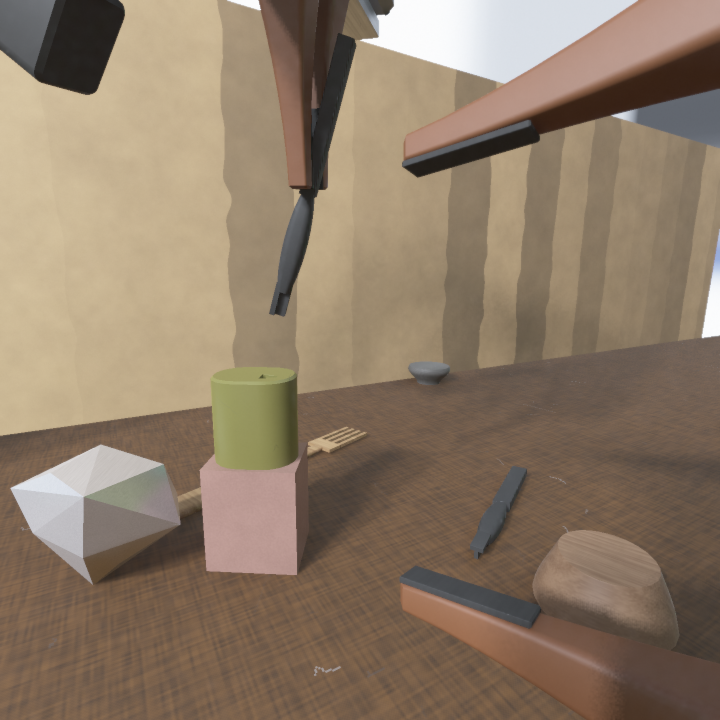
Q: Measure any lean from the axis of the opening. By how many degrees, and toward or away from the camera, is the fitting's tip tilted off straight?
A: 16 degrees, away from the camera.
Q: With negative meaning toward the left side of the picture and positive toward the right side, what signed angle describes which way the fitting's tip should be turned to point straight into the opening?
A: +14°
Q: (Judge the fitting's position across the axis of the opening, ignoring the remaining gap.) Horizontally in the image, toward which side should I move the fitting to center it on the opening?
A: The left.
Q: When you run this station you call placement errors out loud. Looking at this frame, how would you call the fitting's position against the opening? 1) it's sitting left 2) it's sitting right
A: 2
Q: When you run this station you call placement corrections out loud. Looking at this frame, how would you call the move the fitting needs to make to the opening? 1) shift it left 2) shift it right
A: 1
